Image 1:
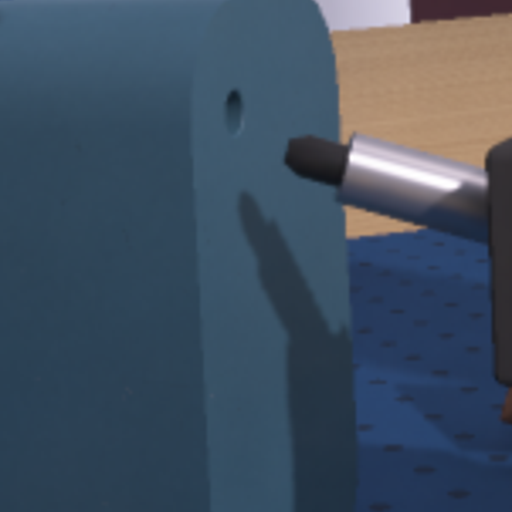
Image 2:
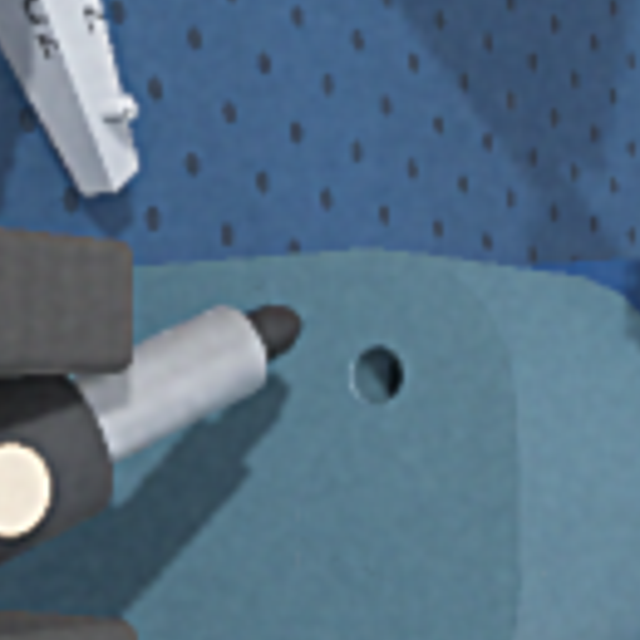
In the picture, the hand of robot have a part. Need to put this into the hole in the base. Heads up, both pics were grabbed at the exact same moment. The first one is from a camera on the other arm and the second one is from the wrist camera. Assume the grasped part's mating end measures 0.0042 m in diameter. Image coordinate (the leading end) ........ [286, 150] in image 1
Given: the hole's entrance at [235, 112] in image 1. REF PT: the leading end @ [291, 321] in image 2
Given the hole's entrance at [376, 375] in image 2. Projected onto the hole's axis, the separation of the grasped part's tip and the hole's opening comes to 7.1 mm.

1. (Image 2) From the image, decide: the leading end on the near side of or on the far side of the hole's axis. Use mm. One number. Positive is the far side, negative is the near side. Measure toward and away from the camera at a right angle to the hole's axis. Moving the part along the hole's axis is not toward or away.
3.5
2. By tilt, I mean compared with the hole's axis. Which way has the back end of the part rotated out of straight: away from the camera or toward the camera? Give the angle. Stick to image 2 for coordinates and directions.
Away from the camera, 18°
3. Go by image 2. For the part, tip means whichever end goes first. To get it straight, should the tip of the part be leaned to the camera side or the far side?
Lean it 18° to the far side.
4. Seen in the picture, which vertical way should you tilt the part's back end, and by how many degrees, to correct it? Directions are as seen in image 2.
Up, 25°
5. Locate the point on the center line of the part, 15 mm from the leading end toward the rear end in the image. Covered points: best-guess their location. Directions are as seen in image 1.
[438, 193]
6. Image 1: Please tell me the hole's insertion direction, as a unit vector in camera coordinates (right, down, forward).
[-0.92, 0.05, 0.40]
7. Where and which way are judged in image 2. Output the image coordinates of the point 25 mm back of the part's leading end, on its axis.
[27, 451]
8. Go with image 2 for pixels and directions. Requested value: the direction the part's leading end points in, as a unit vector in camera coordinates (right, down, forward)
[0.81, -0.37, 0.46]
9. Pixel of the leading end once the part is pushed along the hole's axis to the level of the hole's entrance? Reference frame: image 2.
[340, 324]
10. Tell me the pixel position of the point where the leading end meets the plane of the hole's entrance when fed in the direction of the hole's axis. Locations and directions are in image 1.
[219, 150]
